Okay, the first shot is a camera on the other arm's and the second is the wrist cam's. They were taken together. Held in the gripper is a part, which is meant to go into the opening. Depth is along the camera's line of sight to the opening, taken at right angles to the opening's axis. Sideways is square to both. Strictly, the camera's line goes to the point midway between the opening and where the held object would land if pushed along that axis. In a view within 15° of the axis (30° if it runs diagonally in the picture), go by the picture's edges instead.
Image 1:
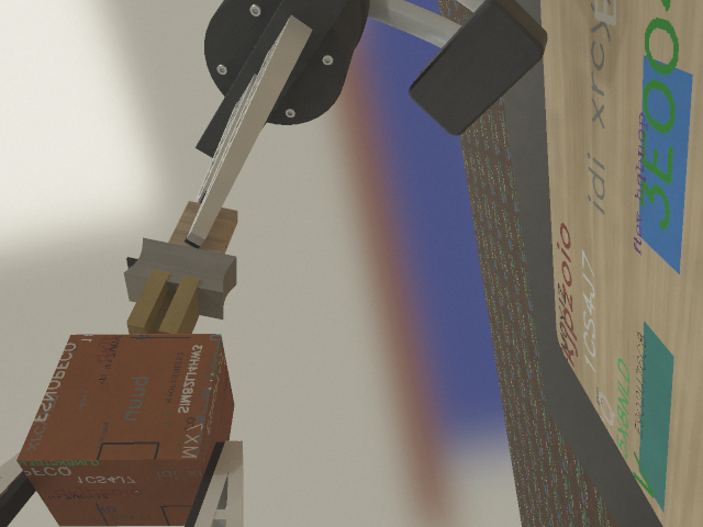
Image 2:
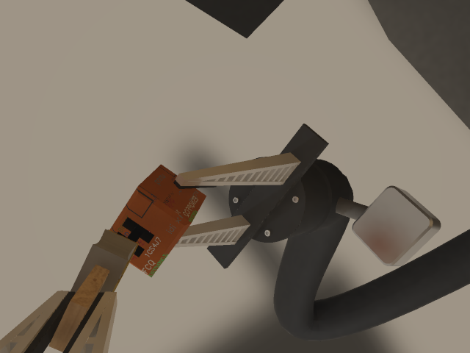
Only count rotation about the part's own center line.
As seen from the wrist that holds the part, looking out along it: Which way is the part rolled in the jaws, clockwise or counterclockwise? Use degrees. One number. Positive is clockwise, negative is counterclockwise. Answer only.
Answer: 25.8
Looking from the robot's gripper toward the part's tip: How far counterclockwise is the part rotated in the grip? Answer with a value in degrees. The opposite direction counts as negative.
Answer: -25.8
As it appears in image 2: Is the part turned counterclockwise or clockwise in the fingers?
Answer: clockwise
